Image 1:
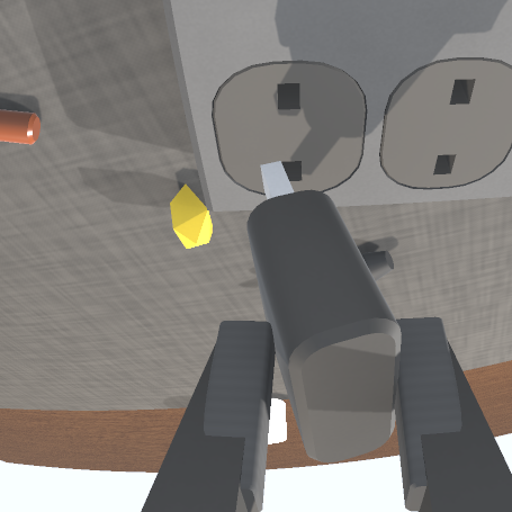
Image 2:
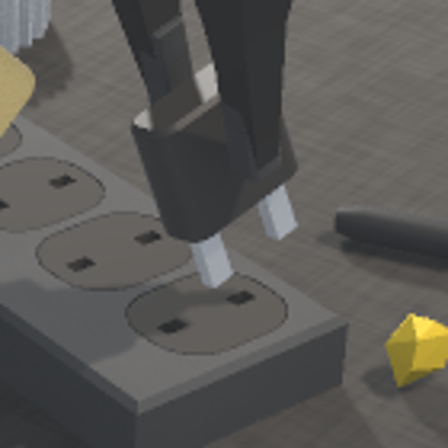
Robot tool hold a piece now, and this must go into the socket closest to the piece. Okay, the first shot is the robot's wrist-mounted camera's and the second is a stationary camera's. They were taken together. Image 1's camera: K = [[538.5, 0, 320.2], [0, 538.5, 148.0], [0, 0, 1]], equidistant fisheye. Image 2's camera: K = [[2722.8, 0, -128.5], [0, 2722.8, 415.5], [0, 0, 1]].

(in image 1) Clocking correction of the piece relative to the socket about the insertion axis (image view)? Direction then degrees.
CW 2.0 deg

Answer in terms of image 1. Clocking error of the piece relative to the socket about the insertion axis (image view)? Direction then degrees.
CCW 2.0 deg

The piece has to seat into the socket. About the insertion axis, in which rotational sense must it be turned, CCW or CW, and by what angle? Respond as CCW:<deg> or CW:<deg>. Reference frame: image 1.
CW:2.0

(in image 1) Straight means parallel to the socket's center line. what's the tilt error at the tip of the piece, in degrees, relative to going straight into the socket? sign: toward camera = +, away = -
-15.0°

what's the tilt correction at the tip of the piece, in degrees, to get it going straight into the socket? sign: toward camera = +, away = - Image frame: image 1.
+15.0°

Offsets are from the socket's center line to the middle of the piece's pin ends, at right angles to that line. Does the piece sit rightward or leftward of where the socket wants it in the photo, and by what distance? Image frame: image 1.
Leftward, 2.9 mm

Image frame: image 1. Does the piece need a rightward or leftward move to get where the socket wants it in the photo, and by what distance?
Rightward, 2.9 mm

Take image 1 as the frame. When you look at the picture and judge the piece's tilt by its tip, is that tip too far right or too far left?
The tip is too far left.

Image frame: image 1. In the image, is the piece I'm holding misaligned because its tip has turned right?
No

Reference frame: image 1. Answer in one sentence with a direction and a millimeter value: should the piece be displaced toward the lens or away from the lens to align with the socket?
It should be displaced 10.2 mm toward the lens.
